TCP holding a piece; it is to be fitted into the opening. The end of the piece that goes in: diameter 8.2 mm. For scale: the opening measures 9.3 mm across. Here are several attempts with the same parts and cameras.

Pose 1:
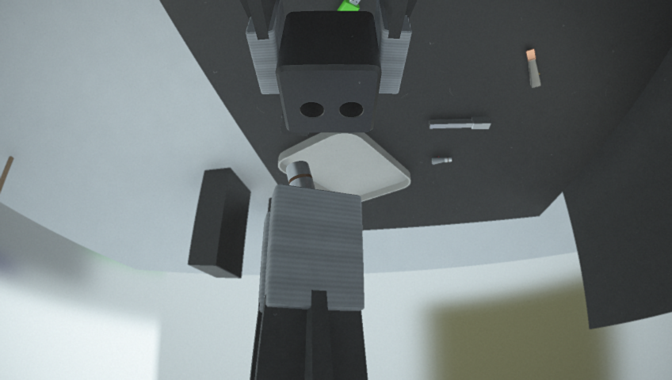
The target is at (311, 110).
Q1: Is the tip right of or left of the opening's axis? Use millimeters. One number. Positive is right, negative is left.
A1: -4.2
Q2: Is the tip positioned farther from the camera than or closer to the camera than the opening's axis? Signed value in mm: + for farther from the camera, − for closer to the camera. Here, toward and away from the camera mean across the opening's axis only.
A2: -0.6
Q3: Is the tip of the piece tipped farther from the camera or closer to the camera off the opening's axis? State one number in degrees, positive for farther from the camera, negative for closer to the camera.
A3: -3
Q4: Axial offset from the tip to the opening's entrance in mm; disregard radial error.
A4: 26.2 mm

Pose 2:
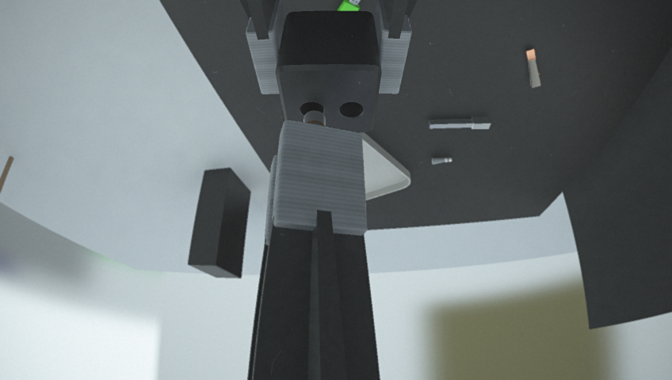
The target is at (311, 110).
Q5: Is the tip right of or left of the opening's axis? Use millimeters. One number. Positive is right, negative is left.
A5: 1.1
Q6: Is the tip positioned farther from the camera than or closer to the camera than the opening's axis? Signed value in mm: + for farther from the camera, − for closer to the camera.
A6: -1.2
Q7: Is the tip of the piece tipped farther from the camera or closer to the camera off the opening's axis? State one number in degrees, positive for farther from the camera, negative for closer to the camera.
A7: 2
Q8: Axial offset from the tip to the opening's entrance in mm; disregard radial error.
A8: 4.4 mm

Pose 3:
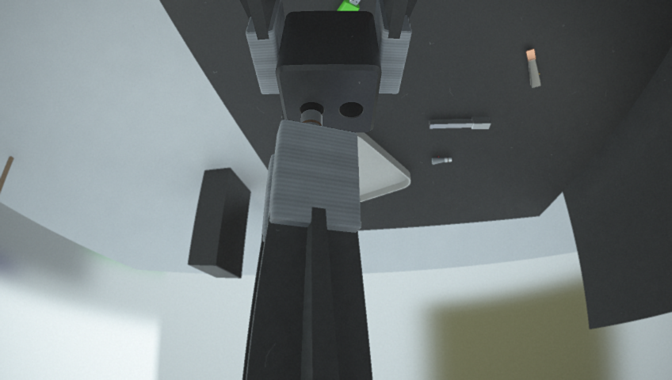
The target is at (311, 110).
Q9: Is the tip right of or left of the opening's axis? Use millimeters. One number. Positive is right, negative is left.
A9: 0.0
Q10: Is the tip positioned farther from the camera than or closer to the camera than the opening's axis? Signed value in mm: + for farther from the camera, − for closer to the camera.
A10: 0.0
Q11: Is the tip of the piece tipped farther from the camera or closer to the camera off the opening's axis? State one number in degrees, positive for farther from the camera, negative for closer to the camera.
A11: 0
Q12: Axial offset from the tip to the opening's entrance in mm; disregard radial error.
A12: 2.8 mm

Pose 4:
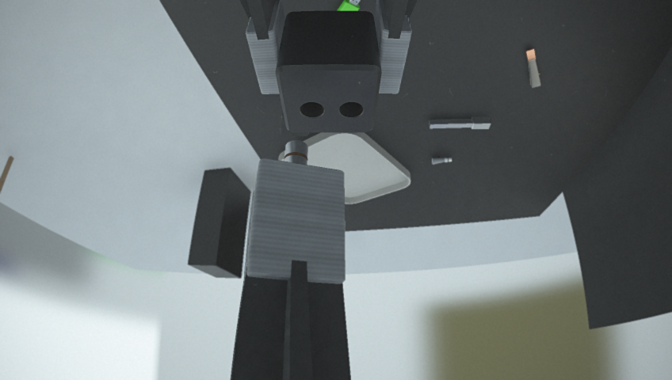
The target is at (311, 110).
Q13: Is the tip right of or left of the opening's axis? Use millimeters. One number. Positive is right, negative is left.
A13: -4.7
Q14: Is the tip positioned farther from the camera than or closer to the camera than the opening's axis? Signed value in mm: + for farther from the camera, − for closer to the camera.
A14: -1.1
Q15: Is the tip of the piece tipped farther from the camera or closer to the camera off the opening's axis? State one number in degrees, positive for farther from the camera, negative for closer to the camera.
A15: 0
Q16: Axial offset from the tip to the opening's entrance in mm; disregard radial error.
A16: 18.2 mm

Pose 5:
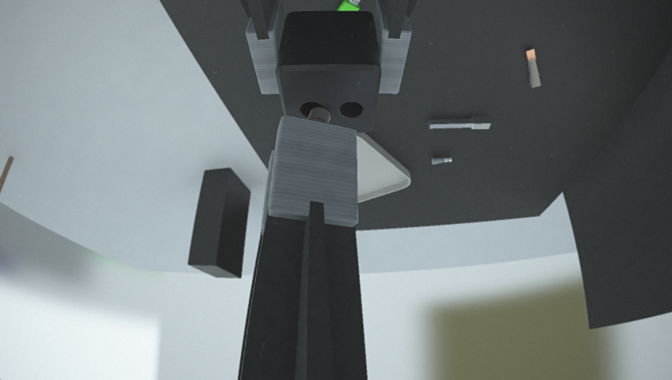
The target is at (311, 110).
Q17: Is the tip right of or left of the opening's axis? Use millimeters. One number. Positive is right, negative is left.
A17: 3.4
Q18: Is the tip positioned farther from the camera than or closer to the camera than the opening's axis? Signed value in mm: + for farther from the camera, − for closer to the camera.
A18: 0.8
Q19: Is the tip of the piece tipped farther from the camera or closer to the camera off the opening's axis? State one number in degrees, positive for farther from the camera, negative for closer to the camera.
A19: 1
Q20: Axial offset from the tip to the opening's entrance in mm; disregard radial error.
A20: 1.0 mm

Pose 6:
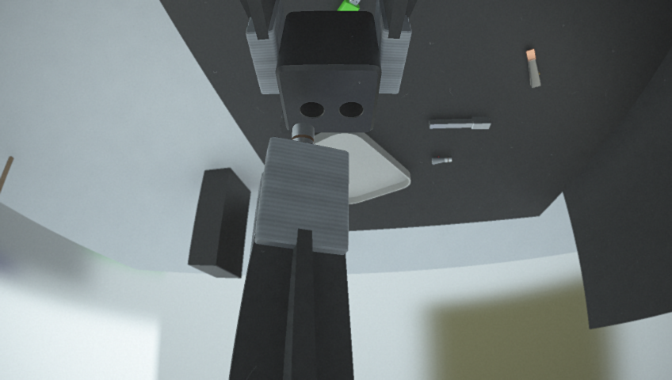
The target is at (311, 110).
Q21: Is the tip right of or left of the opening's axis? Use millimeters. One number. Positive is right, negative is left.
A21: -2.8
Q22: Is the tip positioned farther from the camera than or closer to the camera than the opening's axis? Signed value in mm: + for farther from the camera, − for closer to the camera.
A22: -0.7
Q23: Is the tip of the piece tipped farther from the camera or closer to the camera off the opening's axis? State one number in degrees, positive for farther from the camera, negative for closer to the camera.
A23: -6
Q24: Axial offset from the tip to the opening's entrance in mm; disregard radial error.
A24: 9.6 mm

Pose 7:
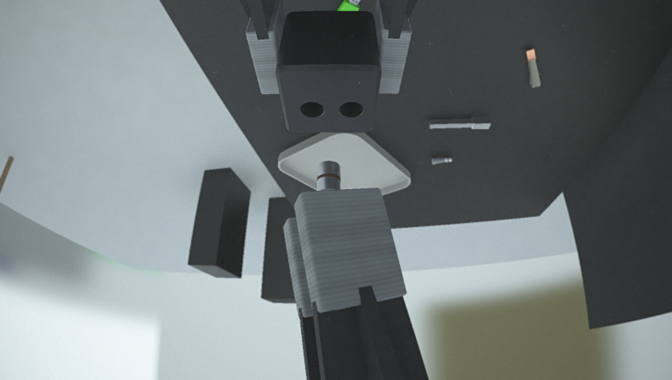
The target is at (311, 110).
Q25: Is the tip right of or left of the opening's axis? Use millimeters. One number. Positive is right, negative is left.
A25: 7.0
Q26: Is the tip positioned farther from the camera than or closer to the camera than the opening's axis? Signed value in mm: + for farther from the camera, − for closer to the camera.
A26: 1.4
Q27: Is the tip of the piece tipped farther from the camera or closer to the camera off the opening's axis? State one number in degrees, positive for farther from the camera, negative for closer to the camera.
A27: 0
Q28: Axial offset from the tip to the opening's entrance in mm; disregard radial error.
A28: 24.6 mm

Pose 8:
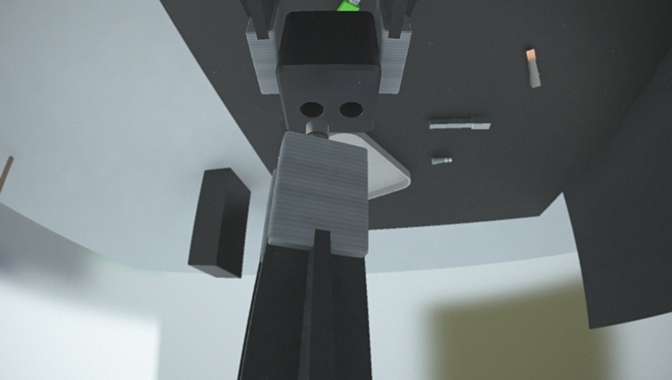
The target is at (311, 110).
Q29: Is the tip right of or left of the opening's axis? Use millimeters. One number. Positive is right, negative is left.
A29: 2.4
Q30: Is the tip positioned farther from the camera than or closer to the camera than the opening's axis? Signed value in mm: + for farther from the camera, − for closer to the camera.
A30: -5.2
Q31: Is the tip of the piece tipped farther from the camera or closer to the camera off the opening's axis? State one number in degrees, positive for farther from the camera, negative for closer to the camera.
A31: -2
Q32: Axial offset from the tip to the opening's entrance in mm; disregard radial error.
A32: 11.7 mm
